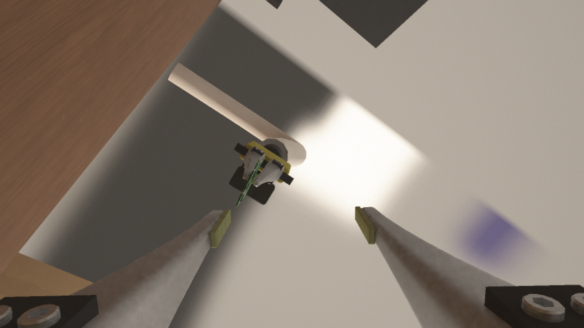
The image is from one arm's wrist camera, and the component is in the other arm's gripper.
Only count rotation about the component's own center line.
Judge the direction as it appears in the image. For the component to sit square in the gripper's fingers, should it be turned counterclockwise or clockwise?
Clockwise
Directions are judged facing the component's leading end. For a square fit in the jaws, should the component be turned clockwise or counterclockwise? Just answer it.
Clockwise
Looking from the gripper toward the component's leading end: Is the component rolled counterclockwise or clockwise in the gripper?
Clockwise
